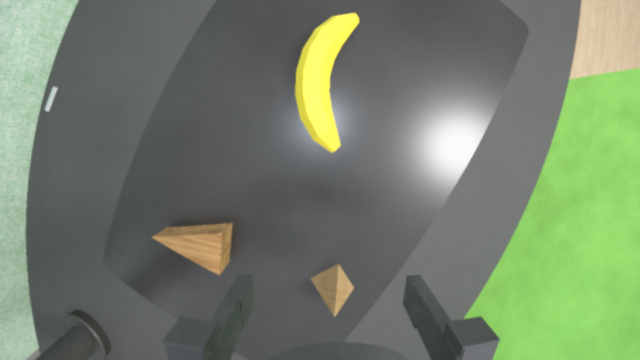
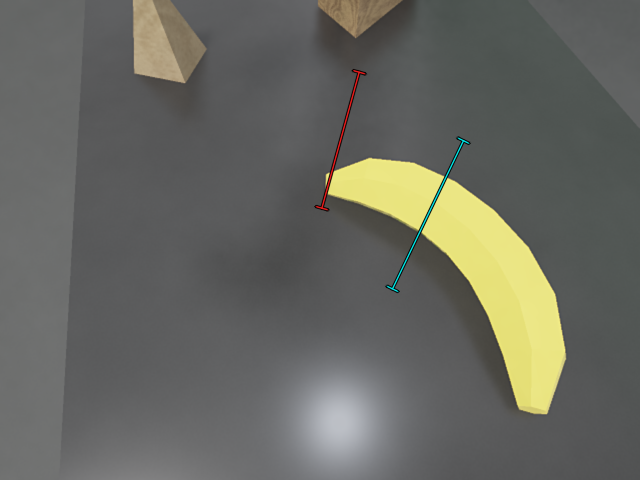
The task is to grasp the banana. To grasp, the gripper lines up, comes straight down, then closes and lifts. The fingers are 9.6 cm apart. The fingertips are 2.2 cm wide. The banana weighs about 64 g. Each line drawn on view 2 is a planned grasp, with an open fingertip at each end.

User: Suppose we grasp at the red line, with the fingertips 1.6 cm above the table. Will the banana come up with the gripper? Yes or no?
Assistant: No
